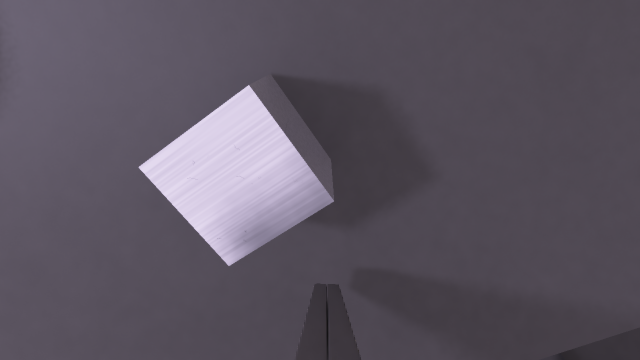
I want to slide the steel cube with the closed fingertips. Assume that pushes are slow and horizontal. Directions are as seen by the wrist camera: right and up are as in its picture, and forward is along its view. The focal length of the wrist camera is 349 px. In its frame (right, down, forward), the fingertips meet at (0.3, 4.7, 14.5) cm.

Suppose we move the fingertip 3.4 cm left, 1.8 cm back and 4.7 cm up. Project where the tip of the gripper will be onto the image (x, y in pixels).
(233, 179)

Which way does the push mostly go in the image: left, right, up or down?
up

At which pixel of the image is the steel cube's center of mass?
(251, 162)

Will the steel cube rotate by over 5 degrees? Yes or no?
Yes

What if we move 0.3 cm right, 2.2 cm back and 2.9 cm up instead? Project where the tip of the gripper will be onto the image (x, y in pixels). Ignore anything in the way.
(336, 229)
